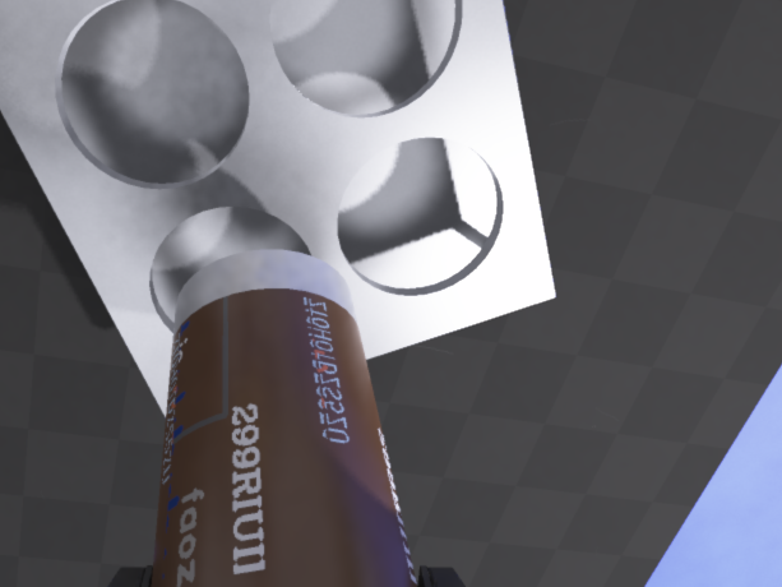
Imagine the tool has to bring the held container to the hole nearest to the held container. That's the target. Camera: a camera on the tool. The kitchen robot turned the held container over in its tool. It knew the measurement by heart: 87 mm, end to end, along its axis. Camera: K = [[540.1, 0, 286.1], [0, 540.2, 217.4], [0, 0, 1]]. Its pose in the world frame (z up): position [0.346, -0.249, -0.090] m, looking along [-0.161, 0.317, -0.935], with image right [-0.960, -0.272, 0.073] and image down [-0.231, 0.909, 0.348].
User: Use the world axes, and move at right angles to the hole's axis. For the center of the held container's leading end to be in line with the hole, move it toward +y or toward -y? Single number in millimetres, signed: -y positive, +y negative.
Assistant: -4.8
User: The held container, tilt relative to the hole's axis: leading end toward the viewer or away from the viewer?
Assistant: toward
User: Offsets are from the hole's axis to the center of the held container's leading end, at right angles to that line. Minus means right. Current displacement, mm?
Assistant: -7.6 mm
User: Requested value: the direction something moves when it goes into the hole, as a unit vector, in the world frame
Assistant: [0.00, 0.00, -1.00]
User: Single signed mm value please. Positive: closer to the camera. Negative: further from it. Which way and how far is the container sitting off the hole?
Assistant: 2.9
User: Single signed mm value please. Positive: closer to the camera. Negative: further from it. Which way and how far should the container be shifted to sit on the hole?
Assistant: -2.9
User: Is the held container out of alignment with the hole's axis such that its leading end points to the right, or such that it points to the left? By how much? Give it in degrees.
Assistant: left, 1 deg
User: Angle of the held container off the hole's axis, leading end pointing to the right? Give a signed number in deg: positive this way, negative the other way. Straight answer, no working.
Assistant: -1
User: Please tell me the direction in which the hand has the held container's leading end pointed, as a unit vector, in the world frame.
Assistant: [0.12, -0.35, -0.93]
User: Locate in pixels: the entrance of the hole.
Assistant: [234, 285]
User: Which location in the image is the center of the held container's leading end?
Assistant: [264, 304]
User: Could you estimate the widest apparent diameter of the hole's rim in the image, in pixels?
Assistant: 167 px
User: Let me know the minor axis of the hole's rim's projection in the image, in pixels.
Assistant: 148 px
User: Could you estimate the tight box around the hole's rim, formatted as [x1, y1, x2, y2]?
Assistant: [149, 206, 316, 355]
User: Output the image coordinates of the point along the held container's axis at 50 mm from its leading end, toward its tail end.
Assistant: [280, 530]
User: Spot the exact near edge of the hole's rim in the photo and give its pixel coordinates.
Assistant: [232, 206]
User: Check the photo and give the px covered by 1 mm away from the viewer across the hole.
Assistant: 3.3
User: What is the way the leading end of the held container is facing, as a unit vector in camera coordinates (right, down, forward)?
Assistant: [-0.08, -0.66, 0.74]
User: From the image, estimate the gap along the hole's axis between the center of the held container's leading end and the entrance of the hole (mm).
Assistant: 16.2 mm
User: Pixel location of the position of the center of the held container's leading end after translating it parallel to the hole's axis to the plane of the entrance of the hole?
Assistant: [262, 275]
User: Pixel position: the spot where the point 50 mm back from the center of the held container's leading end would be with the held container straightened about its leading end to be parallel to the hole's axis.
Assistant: [275, 464]
